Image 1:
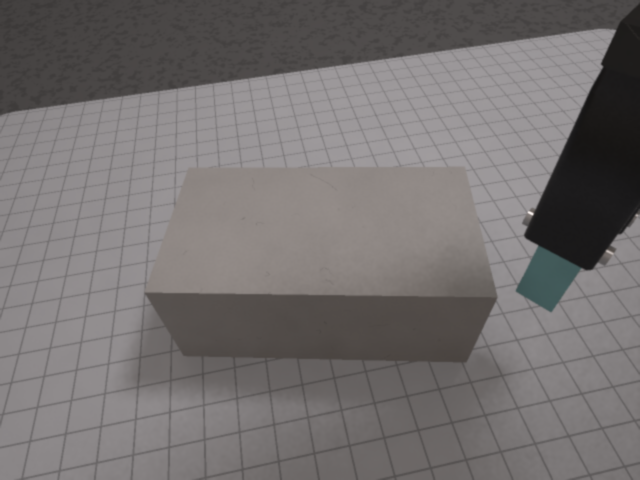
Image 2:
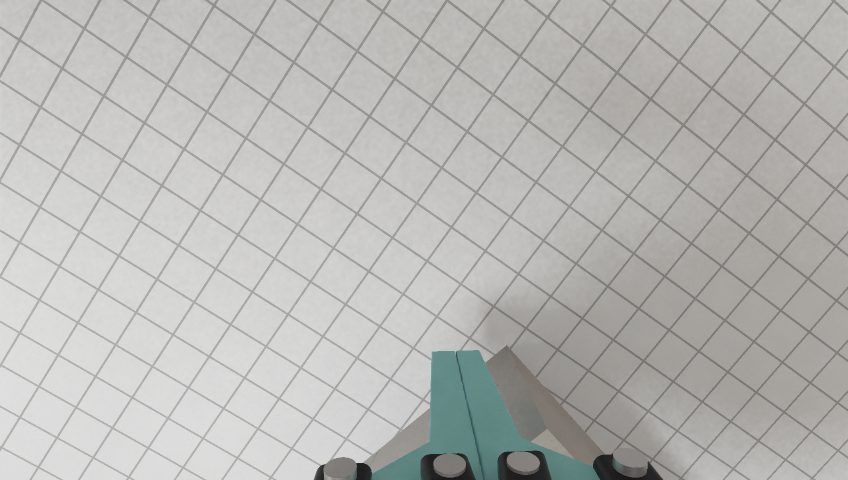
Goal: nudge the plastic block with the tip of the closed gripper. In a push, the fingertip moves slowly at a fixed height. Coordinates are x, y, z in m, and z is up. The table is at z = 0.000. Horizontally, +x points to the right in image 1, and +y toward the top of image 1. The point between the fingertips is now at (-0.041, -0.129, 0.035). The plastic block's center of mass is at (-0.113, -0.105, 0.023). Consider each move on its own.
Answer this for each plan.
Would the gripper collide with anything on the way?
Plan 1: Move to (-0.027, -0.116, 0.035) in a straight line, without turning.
No
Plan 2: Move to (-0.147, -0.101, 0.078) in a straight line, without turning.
Yes
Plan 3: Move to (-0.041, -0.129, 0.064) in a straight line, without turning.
No
